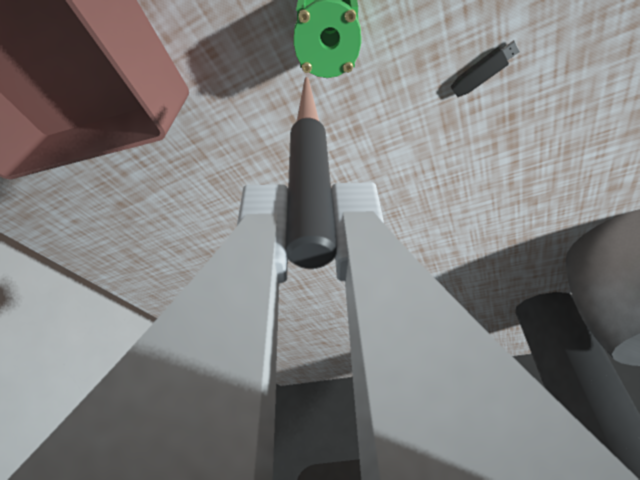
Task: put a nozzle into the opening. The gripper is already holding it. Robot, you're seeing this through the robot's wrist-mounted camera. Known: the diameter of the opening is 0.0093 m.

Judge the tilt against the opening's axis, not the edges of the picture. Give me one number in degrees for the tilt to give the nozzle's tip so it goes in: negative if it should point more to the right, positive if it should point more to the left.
-3°

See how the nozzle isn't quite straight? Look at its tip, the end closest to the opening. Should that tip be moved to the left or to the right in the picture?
Right

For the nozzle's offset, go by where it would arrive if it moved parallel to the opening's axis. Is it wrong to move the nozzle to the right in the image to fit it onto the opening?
No

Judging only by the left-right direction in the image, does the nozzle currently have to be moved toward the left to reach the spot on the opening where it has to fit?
No

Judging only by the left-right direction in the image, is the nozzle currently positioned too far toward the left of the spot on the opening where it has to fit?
Yes

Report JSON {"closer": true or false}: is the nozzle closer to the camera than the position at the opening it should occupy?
{"closer": false}

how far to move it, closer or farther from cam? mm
closer, 1.2 mm
